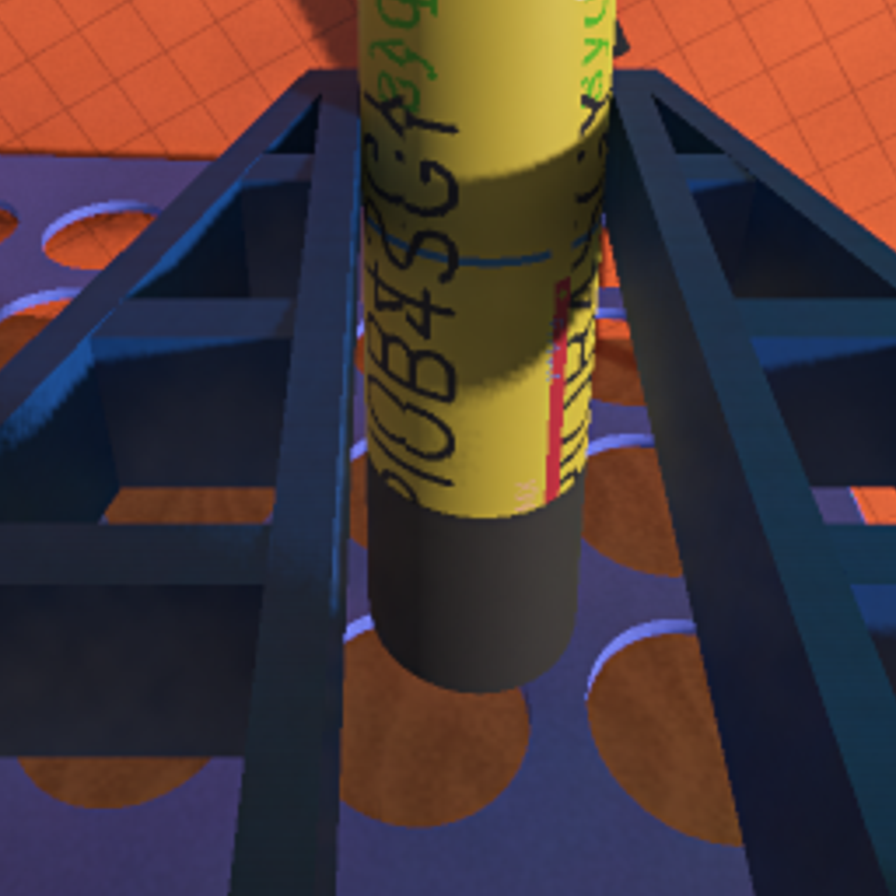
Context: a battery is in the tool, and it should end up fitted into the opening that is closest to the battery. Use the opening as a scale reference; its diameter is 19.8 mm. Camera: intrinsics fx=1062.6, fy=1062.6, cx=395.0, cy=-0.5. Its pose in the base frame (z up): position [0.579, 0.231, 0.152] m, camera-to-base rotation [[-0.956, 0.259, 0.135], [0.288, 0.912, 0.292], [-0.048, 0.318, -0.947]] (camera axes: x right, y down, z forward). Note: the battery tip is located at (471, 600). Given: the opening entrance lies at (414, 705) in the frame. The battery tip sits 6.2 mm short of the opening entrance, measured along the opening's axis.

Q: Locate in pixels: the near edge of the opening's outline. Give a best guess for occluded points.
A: (407, 827)
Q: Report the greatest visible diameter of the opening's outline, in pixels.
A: 232 px
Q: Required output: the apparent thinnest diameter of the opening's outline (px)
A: 219 px
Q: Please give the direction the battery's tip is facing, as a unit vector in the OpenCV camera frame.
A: [0.01, 0.95, 0.32]
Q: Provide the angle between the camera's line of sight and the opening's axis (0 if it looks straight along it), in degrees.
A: 37.8°
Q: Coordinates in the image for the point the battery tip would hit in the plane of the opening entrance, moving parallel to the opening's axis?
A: (469, 652)
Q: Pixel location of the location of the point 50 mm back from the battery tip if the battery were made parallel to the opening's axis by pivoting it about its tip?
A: (494, 78)
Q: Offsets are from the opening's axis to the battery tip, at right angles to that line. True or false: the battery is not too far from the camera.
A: False
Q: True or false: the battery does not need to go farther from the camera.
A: True
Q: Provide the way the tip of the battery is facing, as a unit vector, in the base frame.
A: [0.28, 0.96, 0.00]
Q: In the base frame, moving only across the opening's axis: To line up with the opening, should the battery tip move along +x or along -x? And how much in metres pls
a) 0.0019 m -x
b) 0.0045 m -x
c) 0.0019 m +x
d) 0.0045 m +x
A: d
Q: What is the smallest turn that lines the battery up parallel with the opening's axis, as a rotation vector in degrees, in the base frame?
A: [0, 0, -1]
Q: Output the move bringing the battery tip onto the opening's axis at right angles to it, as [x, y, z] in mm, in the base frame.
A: [4.5, -1.4, 5.3]
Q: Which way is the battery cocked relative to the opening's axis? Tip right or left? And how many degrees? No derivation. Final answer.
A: right, 0.9°
